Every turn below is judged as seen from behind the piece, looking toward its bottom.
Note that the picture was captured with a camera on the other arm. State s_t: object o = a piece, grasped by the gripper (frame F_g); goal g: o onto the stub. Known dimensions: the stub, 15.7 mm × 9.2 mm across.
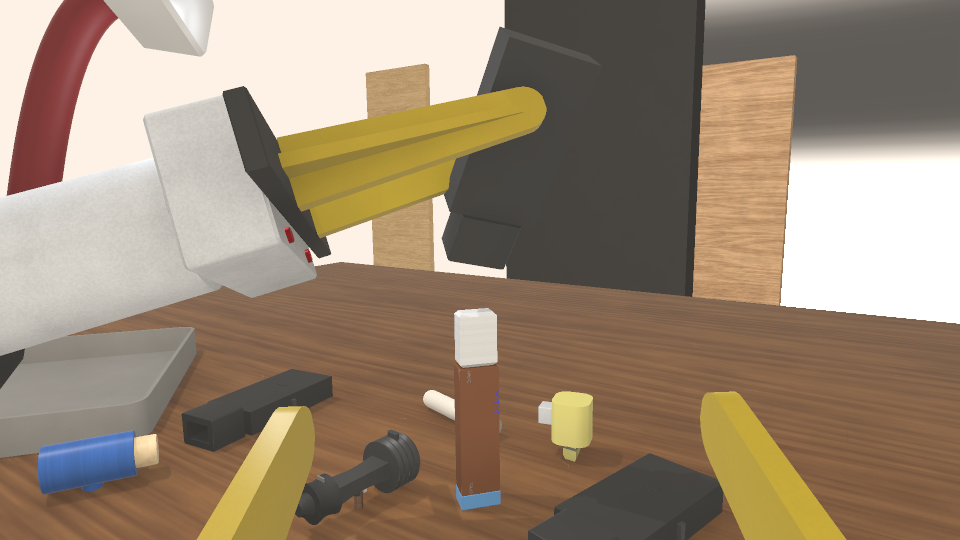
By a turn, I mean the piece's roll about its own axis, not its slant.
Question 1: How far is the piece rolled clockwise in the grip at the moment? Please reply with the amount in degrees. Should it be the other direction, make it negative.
-20.0
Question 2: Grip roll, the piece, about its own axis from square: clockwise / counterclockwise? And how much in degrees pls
Counterclockwise, 20.0 degrees
